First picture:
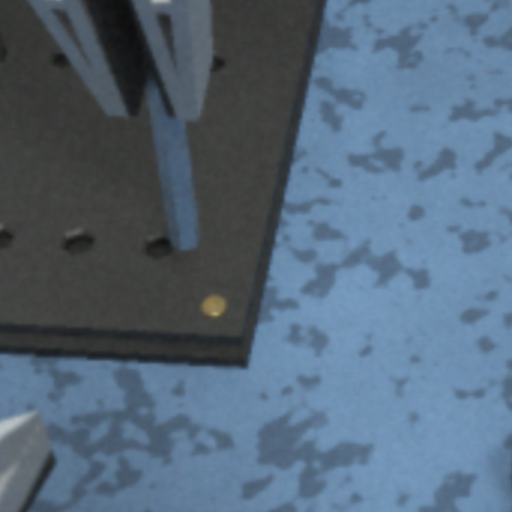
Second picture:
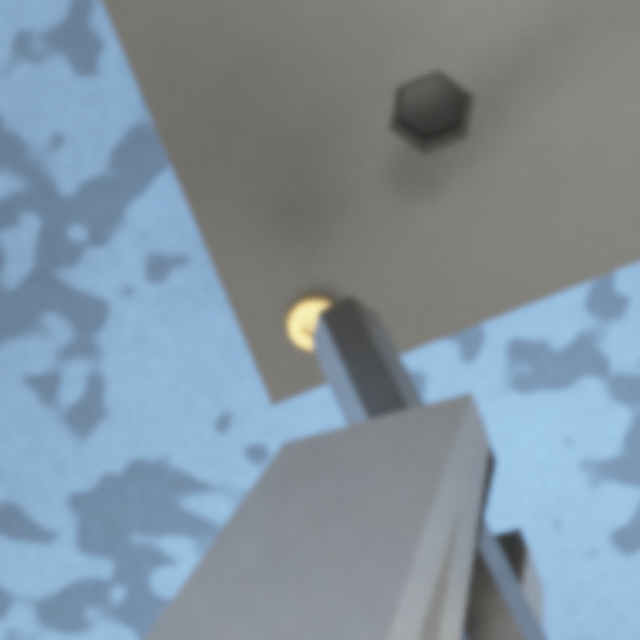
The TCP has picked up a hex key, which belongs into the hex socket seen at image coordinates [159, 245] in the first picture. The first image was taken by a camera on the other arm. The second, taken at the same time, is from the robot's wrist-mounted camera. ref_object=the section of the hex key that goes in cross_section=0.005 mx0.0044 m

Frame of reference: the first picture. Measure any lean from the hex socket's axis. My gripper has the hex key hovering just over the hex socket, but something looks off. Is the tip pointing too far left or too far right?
Too far left.

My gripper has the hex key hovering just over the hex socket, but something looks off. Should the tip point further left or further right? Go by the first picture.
Further right.

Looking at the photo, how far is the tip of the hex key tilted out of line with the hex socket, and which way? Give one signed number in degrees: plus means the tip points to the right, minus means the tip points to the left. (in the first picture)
-3°

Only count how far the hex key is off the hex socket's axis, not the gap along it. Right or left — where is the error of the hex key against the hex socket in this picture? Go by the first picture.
Right

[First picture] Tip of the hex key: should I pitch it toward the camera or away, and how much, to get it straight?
Away, 9°

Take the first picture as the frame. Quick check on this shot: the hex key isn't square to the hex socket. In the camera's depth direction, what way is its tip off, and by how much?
Toward the camera, 9°

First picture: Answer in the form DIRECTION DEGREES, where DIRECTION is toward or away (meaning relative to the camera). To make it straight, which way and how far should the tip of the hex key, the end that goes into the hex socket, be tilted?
away 9

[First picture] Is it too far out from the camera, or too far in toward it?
Too far in toward the camera, 12.7 mm.
